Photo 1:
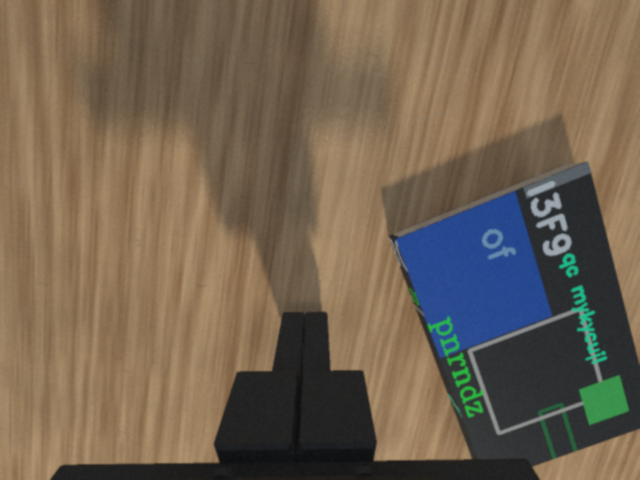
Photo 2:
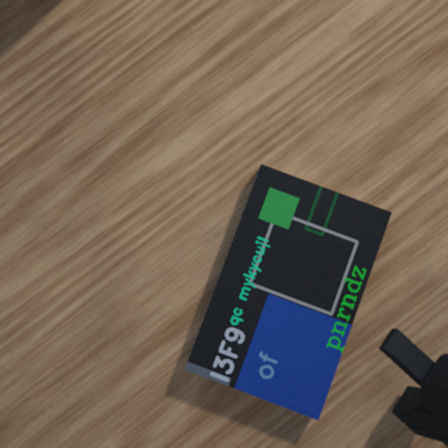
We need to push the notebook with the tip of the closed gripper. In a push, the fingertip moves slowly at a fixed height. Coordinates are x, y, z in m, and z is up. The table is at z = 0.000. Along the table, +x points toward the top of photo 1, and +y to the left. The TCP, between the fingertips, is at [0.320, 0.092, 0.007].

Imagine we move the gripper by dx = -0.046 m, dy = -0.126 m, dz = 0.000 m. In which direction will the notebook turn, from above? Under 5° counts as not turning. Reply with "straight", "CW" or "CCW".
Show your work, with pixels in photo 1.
The push goes from [305, 328] to [550, 412].
In photo 1, it goes mostly right.
The center of mass is at [522, 330].
The push's line passes below the center of mass.
Pushing right, below the center of mass, turns it counterclockwise.
Answer: CCW

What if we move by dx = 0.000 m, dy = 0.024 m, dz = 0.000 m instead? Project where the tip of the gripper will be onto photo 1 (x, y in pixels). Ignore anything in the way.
[256, 328]

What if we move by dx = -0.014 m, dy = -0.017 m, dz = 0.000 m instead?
[340, 353]

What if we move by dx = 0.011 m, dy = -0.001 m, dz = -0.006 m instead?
[308, 302]
